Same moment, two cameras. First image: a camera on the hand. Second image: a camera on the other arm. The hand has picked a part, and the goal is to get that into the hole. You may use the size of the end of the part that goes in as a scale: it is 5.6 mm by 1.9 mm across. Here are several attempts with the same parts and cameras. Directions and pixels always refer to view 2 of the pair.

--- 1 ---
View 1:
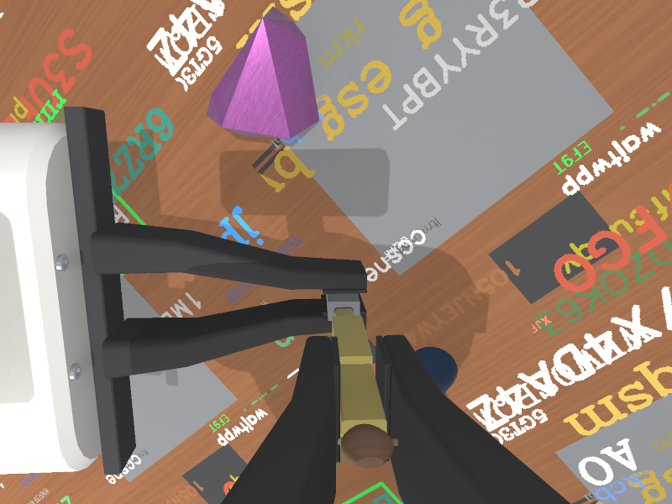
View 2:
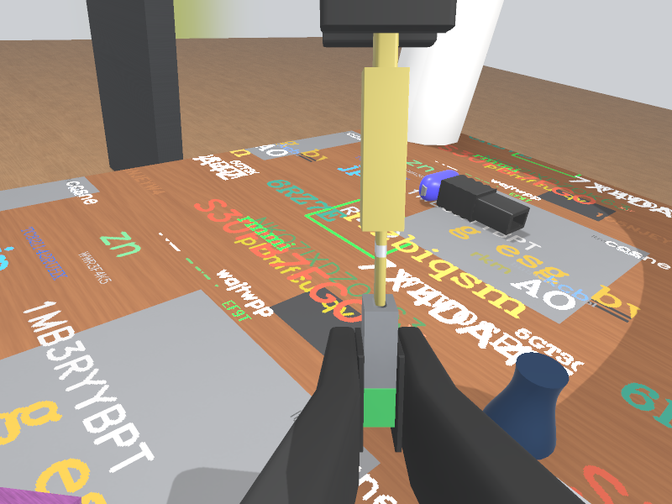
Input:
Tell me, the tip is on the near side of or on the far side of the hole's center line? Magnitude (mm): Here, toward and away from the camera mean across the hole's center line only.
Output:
0.0 mm
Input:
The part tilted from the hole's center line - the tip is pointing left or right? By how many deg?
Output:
0°
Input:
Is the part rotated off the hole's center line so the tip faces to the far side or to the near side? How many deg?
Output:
0°
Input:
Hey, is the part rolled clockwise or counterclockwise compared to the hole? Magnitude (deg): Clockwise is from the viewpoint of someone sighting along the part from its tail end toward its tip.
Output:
0°
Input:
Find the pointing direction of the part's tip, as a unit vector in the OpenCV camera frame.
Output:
[0.00, 0.97, 0.25]
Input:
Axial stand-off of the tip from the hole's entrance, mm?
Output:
0.2 mm

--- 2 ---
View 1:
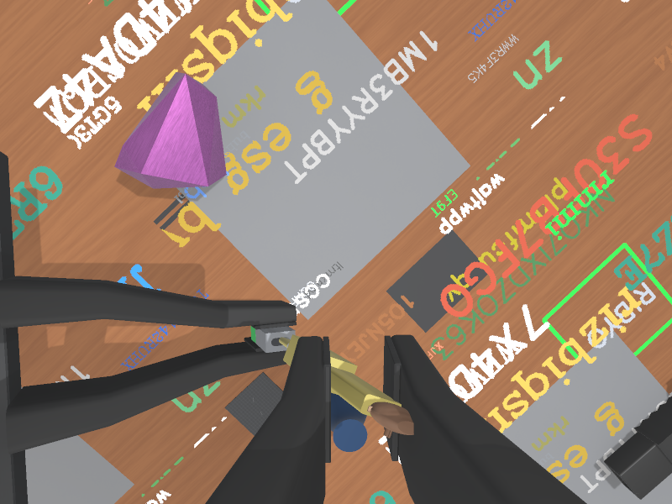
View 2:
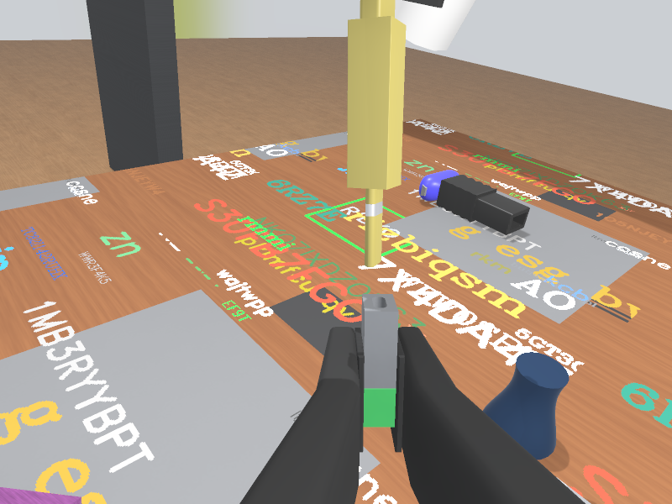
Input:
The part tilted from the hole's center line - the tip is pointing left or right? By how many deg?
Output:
0°
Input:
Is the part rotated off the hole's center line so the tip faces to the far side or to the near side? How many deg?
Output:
0°
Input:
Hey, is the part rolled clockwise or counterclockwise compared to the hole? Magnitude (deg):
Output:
Clockwise, 24°
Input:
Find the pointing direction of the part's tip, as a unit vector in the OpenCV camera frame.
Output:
[0.00, 0.97, 0.24]
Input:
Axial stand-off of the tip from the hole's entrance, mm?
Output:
7.7 mm
